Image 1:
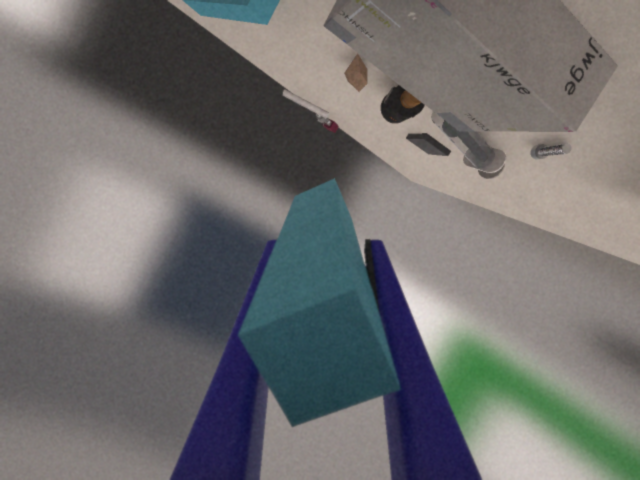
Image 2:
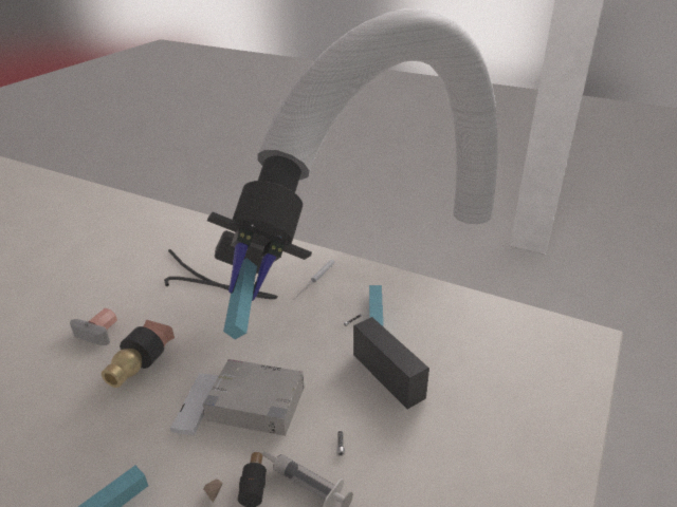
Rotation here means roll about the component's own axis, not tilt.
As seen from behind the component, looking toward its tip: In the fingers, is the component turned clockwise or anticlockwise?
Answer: anticlockwise
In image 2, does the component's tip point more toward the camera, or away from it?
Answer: toward
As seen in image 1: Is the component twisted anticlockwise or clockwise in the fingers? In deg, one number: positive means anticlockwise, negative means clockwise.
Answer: 24
